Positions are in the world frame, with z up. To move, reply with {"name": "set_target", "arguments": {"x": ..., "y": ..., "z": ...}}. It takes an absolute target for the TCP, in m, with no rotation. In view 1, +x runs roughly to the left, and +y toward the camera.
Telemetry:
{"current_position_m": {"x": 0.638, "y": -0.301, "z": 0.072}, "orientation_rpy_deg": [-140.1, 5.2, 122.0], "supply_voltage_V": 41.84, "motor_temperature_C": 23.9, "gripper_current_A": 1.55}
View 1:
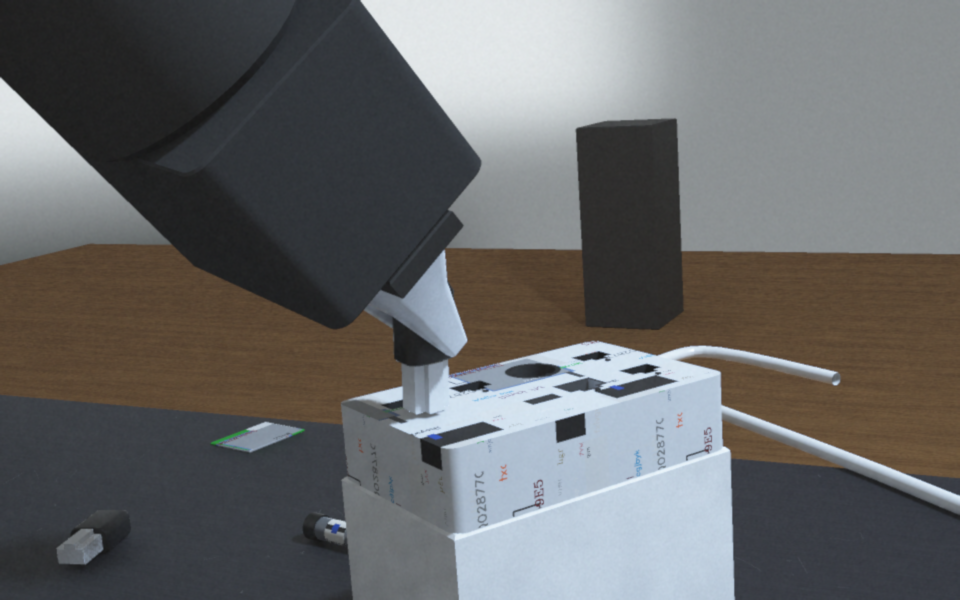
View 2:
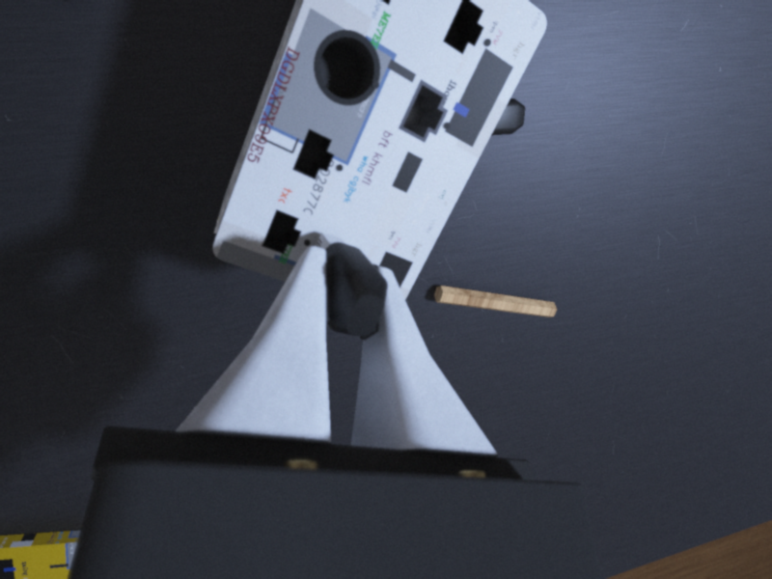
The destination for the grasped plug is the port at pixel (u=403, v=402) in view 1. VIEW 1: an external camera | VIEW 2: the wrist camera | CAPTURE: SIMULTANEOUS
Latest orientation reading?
[-140.1, 5.2, 122.0]
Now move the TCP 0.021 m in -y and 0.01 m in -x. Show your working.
Now at {"x": 0.638, "y": -0.301, "z": 0.072}
Move by {"x": -0.010, "y": -0.021, "z": 0.000}
x: 0.638 - 0.010 = 0.628
y: -0.301 - 0.021 = -0.322
z: 0.072 + 0.000 = 0.072
Answer: {"name": "set_target", "arguments": {"x": 0.628, "y": -0.322, "z": 0.072}}
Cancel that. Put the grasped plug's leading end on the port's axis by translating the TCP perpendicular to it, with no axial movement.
{"name": "set_target", "arguments": {"x": 0.645, "y": -0.314, "z": 0.072}}
